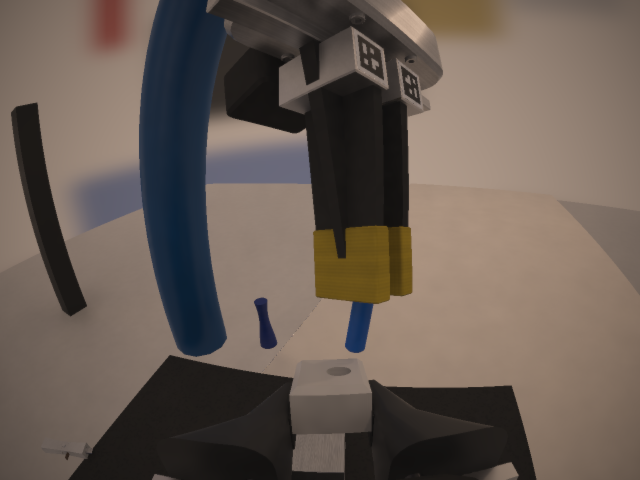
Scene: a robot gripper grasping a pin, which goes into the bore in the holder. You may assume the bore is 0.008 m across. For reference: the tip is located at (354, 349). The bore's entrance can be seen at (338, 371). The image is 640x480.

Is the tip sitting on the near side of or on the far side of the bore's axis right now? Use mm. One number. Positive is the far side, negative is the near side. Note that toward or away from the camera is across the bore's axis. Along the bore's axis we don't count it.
11.2

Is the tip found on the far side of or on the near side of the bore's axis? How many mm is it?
far side, 11.2 mm

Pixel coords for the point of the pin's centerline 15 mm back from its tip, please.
(361, 310)

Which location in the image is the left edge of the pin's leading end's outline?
(347, 348)

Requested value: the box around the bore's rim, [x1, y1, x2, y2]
[326, 366, 350, 375]

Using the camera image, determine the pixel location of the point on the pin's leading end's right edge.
(361, 350)

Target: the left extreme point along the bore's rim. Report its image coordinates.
(326, 371)

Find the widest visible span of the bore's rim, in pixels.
24 px

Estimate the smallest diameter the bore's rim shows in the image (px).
9 px

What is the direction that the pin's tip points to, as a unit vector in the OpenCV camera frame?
[-0.14, 0.99, 0.10]

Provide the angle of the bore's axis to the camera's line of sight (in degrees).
67°

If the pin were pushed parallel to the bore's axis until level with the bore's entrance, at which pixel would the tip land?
(354, 358)

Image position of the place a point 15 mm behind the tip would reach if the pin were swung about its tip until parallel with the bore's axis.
(353, 308)

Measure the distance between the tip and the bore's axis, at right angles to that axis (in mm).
12.4 mm
